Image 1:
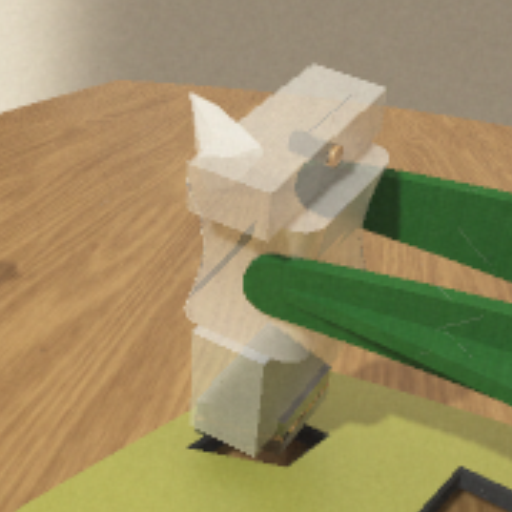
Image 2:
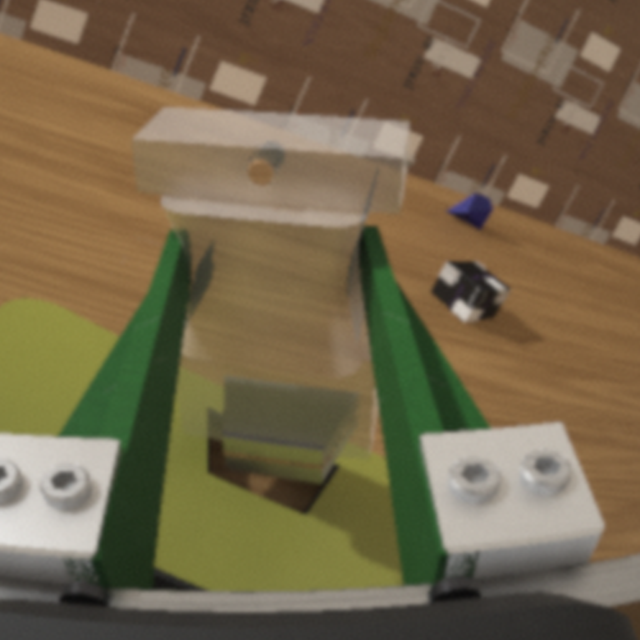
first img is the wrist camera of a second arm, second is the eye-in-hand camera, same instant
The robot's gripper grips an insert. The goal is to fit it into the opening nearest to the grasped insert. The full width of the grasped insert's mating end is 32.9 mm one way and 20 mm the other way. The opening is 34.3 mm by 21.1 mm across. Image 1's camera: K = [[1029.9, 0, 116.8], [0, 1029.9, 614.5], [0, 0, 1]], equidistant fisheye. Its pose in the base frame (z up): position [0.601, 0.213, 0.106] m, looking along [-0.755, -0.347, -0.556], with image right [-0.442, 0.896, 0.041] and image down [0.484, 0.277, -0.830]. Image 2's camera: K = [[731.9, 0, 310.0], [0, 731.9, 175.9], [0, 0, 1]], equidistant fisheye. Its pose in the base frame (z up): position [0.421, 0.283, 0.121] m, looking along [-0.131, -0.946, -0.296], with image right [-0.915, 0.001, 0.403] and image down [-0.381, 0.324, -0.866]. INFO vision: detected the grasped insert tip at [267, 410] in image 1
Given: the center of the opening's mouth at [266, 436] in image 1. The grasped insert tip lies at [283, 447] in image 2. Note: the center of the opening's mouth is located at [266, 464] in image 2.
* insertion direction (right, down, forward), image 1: [-0.04, 0.83, 0.56]
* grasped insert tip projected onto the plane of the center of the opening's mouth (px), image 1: [264, 433]
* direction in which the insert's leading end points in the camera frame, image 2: [0.00, 0.90, 0.43]

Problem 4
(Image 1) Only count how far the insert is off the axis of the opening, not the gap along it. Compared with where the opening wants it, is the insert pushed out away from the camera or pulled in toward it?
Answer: Pushed out

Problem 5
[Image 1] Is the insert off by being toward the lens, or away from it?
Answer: Away from the lens, 2.2 mm.
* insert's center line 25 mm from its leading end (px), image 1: [275, 334]
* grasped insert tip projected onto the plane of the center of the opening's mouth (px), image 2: [274, 464]

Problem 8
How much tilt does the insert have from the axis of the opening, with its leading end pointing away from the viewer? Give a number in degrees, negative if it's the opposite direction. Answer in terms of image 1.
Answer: 25
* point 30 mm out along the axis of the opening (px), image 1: [279, 317]
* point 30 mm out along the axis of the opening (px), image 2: [317, 371]
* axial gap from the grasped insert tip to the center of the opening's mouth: 5.8 mm
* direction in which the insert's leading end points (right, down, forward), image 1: [0.04, 0.53, 0.85]

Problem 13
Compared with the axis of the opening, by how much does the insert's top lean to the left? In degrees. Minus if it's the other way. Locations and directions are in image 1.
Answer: 0
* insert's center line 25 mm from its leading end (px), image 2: [280, 368]

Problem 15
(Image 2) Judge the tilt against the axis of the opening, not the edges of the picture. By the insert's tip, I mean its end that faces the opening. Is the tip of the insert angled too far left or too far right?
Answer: Too far right
